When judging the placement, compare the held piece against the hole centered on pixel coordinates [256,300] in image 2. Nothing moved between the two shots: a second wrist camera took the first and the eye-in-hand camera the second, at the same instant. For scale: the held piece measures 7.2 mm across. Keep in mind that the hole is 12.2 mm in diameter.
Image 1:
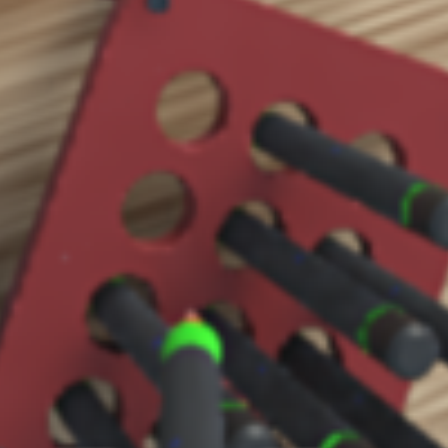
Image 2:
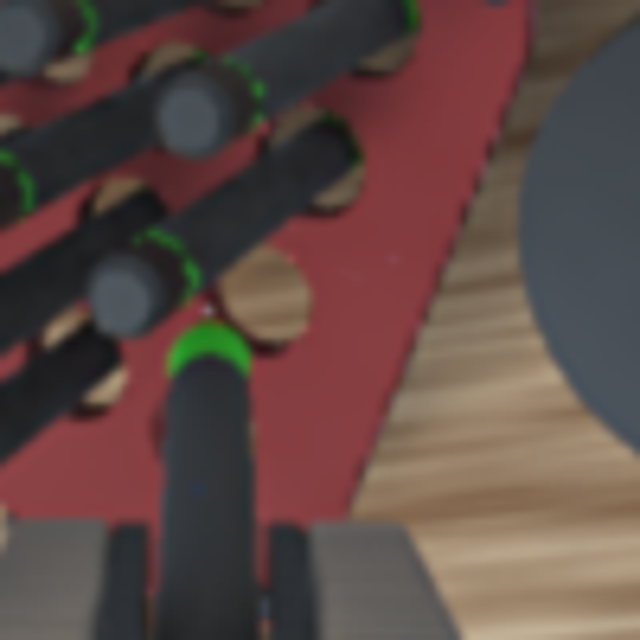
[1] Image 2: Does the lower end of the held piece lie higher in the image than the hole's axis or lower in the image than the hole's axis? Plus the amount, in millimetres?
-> 7.1 mm higher
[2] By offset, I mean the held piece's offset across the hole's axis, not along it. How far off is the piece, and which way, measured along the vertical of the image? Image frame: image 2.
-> 7.1 mm toward the top
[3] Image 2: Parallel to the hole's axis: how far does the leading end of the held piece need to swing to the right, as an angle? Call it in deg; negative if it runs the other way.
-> 19
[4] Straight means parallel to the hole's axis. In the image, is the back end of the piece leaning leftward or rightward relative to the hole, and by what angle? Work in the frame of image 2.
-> Rightward, 19°
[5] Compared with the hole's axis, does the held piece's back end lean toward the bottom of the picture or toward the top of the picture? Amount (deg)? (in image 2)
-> 1° down
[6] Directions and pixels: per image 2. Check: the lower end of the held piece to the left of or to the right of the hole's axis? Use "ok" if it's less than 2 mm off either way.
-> right
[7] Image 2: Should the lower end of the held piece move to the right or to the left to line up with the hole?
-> left
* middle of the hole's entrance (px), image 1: (158, 211)
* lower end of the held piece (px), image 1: (191, 314)
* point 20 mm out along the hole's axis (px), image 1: (200, 243)
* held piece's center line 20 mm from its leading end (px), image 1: (191, 364)
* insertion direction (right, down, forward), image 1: [-0.31, -0.02, 0.95]
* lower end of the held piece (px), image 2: (209, 312)
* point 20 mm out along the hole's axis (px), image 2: (196, 353)
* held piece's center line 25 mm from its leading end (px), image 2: (209, 403)
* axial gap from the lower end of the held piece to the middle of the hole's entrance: 29.0 mm
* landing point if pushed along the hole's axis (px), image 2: (296, 240)
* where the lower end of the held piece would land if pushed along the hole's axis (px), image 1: (132, 258)
